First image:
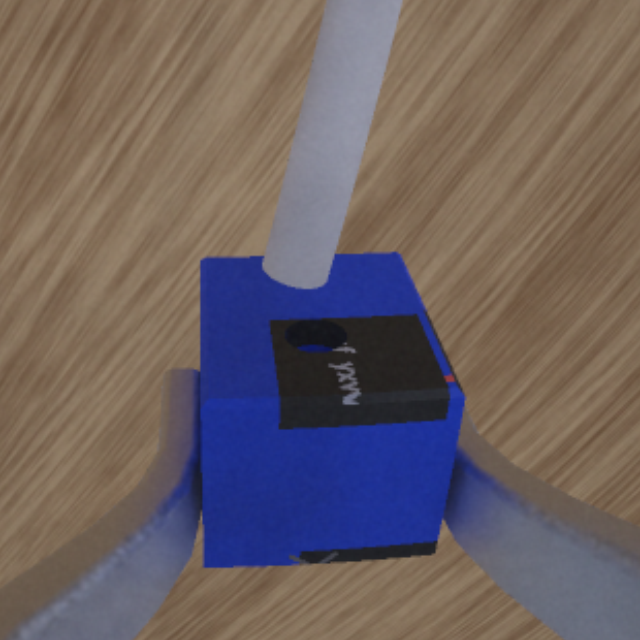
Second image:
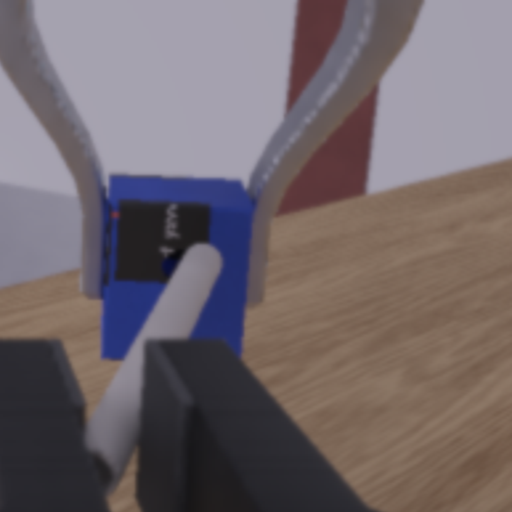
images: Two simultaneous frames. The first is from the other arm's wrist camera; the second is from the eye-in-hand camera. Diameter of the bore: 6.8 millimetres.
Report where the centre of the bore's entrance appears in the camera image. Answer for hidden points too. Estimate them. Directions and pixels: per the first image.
(315, 335)
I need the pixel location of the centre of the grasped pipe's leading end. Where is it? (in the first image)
(294, 271)
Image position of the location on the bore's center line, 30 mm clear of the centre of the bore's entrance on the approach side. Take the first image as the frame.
(326, 66)
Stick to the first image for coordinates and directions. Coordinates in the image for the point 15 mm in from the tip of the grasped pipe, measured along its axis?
(332, 130)
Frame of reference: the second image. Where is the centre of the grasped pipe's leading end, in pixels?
(203, 261)
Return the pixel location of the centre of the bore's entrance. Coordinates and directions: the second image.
(180, 266)
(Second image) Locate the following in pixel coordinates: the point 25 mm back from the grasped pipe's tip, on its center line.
(181, 302)
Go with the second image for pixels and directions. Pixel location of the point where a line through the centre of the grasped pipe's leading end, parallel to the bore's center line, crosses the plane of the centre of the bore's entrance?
(198, 245)
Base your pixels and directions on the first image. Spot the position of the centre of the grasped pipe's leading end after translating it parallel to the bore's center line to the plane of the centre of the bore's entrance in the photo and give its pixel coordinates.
(291, 358)
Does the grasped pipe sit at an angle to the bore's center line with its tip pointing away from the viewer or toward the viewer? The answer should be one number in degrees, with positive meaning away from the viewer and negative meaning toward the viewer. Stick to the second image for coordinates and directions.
4
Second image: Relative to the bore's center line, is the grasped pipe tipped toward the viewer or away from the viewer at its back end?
Toward
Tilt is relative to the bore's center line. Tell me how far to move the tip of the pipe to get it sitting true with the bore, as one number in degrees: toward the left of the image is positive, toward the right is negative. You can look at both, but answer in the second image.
11°
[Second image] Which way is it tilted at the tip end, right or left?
right
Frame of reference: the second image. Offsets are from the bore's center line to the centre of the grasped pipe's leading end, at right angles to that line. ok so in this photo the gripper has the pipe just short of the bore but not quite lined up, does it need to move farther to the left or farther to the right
farther to the left
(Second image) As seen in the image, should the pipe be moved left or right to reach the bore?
Left
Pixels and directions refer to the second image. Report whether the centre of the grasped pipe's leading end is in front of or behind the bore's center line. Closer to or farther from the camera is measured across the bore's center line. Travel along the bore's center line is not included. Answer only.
In front
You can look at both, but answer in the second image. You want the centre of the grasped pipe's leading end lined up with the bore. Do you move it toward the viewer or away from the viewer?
Away
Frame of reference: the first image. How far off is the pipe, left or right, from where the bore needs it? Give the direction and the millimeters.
2.5 mm left
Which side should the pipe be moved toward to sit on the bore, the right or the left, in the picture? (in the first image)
right
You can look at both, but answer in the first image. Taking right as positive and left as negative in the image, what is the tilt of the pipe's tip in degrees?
-12°
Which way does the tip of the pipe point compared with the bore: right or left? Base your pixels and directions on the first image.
Left
